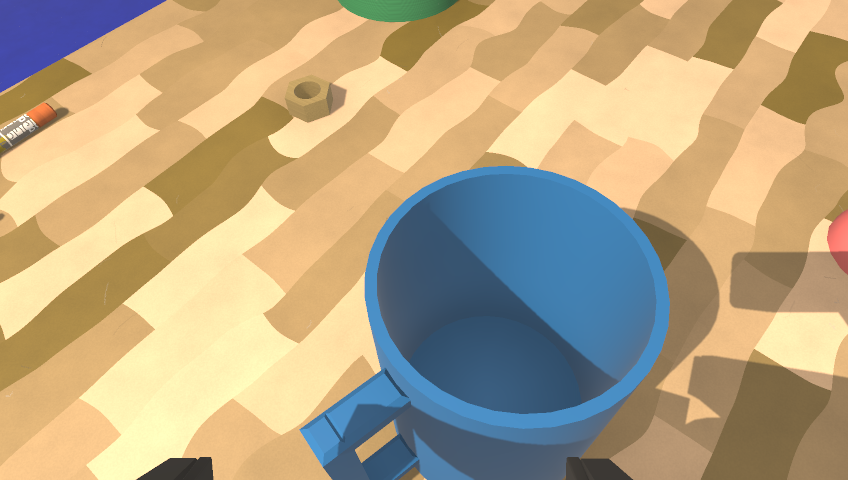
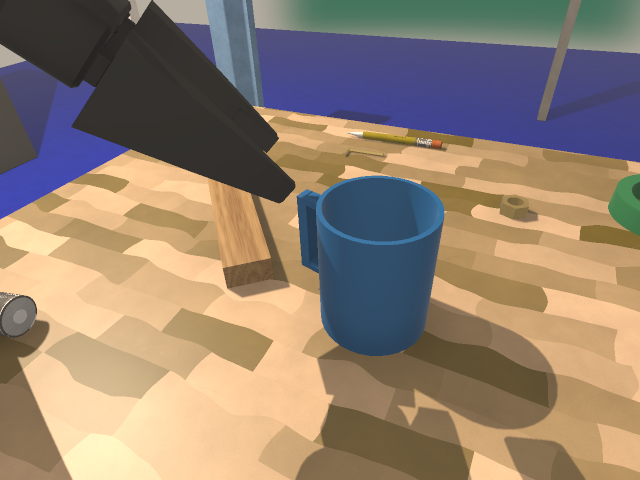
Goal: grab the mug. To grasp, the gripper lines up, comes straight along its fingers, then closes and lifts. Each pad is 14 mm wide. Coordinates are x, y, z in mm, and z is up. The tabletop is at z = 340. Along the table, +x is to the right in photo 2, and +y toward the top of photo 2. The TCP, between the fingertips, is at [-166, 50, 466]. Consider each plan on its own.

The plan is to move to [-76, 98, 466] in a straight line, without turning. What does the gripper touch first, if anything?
Nothing

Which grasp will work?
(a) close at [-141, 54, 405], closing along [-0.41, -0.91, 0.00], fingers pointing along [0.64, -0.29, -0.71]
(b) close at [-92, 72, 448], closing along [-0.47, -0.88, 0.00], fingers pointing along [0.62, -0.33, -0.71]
(a)

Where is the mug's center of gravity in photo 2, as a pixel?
[368, 269]

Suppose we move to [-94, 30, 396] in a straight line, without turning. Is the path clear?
No

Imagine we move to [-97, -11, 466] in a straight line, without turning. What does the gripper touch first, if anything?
Nothing

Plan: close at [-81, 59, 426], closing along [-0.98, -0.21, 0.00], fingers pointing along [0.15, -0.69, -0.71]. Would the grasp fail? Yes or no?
Yes

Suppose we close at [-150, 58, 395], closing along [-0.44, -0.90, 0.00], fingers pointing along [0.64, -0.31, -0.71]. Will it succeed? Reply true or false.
true

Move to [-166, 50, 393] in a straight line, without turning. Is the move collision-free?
Yes.

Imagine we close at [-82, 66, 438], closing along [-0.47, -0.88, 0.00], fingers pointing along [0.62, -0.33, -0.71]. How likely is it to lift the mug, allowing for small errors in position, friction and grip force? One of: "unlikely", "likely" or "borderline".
likely

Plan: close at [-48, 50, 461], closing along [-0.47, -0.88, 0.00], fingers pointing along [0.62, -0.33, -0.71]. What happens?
The fingers miss it, and close on air.

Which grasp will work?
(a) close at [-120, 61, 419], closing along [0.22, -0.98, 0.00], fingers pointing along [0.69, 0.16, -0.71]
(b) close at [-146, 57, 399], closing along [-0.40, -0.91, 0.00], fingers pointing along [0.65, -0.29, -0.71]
(b)
